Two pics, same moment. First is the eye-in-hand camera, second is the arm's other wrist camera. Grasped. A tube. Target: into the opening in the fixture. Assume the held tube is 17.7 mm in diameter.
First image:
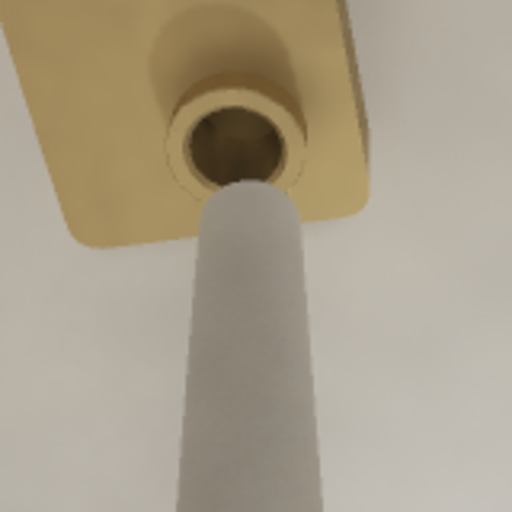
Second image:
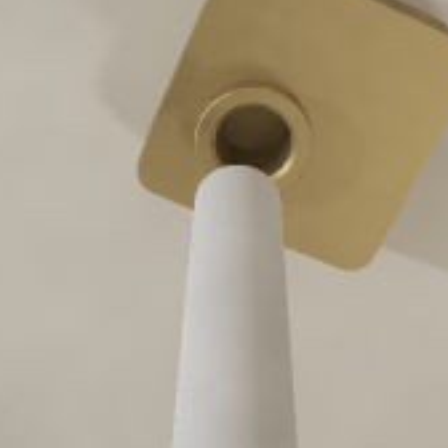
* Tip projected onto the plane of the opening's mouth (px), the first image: (261, 154)
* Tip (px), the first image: (250, 226)
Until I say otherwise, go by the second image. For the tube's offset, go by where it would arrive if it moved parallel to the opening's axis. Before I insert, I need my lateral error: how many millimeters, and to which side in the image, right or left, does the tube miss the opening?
3.2 mm, left
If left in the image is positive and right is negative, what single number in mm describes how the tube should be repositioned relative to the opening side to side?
-3.2 mm
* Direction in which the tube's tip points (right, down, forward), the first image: [-0.05, -0.44, 0.90]
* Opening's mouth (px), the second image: (253, 144)
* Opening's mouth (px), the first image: (234, 152)
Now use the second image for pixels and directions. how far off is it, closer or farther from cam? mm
farther, 4.0 mm
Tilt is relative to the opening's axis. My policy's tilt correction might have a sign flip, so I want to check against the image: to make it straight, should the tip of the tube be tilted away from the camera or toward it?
The tip should be tilted away from the camera.
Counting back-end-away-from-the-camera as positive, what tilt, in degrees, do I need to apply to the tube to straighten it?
-6 degrees
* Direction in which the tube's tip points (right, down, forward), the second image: [-0.05, -0.44, 0.90]
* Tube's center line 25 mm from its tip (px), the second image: (236, 269)
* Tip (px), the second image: (237, 203)
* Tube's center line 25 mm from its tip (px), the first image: (249, 306)
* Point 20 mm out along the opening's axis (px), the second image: (253, 176)
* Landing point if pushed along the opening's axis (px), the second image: (239, 160)
